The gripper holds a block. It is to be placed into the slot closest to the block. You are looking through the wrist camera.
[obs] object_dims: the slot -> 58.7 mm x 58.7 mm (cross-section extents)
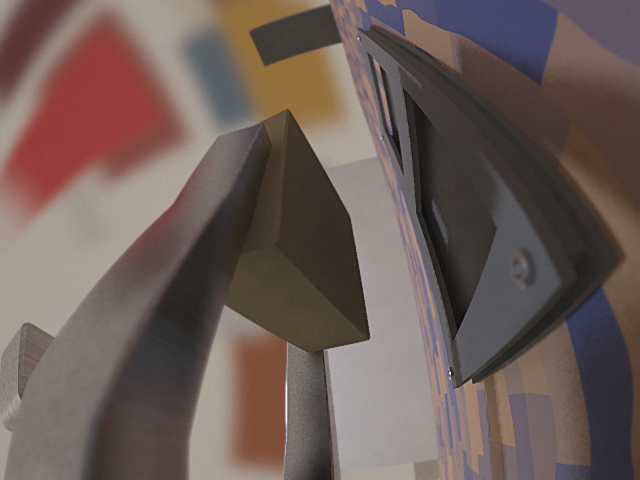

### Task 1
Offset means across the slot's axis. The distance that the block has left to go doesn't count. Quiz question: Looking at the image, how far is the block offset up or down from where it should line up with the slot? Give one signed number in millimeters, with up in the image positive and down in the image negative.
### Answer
+4.6 mm
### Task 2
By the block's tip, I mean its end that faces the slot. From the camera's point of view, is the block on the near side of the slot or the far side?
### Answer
The near side.
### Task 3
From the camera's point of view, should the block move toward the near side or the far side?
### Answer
Toward the far side.
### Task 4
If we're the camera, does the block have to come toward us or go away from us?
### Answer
away from us
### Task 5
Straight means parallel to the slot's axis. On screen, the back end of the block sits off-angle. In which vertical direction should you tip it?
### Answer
Up
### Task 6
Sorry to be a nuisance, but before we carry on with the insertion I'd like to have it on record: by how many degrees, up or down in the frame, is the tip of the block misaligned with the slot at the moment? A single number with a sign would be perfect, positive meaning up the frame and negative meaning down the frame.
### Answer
+7°
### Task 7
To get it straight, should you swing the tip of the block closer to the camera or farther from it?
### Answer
farther
